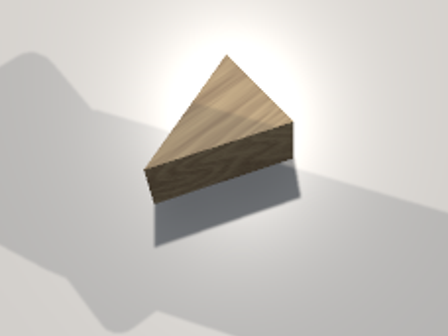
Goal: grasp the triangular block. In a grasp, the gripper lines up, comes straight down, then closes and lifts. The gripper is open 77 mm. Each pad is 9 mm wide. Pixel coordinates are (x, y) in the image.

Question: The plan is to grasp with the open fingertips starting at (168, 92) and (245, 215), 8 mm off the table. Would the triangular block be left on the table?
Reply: No
